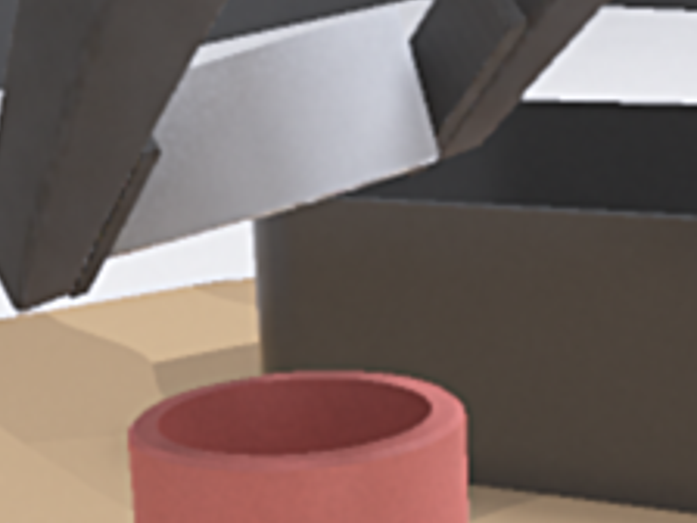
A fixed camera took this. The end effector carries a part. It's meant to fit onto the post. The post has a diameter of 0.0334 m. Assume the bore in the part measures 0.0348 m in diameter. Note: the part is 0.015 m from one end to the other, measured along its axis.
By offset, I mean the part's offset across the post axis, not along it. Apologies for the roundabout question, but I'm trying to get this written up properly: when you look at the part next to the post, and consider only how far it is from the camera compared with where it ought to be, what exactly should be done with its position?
Move it closer to the camera
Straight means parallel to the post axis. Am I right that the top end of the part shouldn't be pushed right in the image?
No
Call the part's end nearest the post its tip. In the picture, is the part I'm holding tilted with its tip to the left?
No
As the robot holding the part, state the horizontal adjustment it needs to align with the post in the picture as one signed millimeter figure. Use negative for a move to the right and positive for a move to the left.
-2.7 mm
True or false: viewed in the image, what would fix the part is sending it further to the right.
True
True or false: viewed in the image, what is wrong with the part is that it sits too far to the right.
False
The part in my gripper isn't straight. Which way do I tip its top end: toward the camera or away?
Toward the camera.
